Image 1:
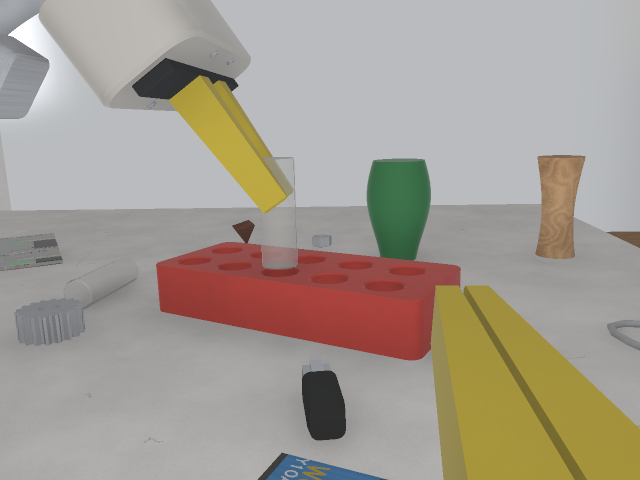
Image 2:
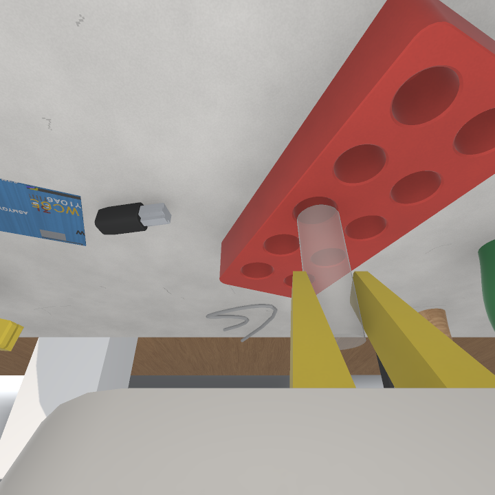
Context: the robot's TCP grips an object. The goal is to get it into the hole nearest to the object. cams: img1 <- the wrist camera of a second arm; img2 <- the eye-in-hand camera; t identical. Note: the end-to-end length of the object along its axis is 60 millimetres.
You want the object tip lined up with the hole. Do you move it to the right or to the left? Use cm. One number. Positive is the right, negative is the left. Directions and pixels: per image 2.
-0.09

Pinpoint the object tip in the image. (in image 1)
(280, 266)

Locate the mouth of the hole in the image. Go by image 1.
(280, 271)

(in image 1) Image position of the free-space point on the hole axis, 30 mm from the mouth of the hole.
(277, 218)

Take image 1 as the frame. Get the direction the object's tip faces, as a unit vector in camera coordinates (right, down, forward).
[0.03, 0.98, 0.21]

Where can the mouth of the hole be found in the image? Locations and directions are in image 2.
(314, 212)

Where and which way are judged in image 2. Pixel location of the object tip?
(317, 217)

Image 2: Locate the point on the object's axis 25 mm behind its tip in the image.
(324, 262)

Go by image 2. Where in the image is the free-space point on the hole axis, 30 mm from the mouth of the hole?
(323, 266)

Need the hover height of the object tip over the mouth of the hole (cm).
0.30 cm

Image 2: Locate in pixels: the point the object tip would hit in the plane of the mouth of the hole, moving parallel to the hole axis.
(316, 212)

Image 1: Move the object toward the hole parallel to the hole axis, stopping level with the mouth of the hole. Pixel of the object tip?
(280, 271)

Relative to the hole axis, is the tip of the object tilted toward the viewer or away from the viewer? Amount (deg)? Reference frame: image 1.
0°
